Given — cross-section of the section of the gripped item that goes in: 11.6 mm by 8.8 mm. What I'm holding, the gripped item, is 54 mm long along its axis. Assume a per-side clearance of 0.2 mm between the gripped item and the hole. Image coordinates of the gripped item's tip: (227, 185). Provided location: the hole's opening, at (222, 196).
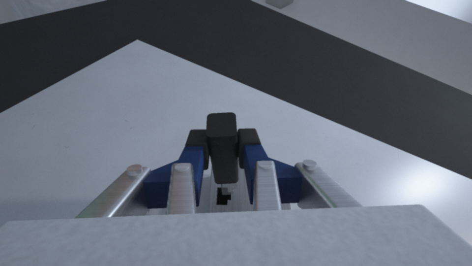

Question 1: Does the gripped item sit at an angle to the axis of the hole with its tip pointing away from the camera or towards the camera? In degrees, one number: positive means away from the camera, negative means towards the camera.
0
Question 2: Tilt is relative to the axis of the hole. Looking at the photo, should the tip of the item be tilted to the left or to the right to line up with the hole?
To the left.
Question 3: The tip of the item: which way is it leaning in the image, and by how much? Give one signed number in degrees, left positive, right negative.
-3°
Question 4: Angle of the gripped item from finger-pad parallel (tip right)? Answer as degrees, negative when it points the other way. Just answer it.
3
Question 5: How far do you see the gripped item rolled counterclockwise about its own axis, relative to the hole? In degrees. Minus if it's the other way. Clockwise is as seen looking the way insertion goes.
3
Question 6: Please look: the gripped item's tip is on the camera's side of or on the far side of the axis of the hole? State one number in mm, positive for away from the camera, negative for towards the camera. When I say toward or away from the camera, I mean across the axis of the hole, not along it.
1
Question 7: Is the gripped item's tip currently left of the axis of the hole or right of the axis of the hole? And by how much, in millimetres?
right, 3 mm
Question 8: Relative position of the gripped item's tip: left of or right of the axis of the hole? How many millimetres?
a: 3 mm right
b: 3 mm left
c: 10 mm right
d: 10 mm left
a
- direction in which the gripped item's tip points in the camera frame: [0.02, 0.66, 0.75]
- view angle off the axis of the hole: 26°
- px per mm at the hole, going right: 1.6
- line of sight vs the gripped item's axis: 28°
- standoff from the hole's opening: 11 mm
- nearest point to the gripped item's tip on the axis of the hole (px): (221, 187)
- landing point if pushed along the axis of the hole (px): (227, 194)
